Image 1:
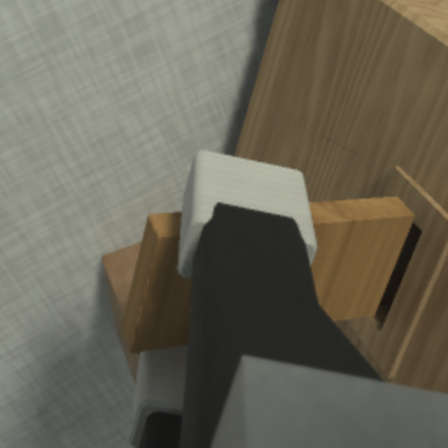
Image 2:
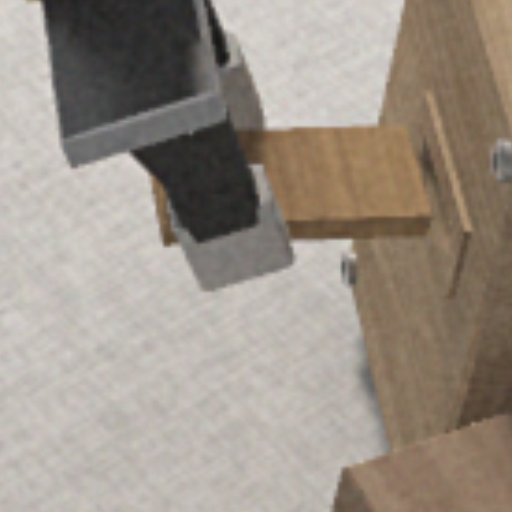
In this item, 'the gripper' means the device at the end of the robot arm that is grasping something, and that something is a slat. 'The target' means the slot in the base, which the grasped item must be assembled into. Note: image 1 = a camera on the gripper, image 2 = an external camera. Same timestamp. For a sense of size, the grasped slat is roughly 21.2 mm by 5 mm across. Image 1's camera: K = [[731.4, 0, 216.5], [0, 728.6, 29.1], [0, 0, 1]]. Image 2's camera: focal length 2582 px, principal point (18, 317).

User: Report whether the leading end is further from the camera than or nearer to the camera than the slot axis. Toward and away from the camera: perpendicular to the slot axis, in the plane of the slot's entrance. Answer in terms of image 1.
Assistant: nearer
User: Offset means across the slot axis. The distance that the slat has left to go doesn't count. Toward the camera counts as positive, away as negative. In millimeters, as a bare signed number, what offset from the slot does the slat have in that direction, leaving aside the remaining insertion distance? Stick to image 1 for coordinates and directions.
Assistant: 2.6
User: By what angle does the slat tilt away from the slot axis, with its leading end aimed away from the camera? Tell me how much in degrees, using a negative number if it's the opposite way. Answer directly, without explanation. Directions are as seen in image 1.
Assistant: 0
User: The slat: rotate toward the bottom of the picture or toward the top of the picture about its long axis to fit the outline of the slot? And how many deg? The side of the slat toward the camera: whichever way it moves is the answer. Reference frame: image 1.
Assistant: 1 degree up
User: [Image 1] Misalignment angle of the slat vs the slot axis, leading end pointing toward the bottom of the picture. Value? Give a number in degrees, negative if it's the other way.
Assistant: 0
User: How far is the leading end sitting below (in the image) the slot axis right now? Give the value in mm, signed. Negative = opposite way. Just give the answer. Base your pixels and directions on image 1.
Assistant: -2.5
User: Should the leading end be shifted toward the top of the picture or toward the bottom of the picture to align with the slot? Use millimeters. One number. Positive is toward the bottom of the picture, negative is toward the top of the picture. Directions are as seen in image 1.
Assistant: 2.5
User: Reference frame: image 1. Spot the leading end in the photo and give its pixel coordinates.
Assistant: (386, 256)
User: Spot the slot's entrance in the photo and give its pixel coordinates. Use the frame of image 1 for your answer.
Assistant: (391, 271)
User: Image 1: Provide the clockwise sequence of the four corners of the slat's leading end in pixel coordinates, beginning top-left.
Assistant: (398, 196), (416, 215), (375, 314), (359, 293)
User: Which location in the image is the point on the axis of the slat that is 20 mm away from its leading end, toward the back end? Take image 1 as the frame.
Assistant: (285, 268)
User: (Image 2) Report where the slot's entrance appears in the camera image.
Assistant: (435, 194)
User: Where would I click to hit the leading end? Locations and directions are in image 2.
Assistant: (417, 179)
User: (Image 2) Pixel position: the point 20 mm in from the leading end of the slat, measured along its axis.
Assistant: (300, 183)
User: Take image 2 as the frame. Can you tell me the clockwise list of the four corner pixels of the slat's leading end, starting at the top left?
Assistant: (407, 124), (433, 215), (427, 236), (402, 145)
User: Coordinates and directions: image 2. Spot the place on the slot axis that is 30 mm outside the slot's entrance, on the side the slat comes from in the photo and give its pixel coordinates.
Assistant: (258, 199)
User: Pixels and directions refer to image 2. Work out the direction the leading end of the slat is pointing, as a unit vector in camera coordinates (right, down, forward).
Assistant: [0.99, -0.04, 0.11]
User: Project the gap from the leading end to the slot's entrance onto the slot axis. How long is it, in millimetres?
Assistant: 2.4 mm
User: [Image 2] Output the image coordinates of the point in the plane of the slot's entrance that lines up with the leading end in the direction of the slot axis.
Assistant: (431, 179)
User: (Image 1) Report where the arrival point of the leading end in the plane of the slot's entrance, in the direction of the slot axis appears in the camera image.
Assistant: (397, 255)
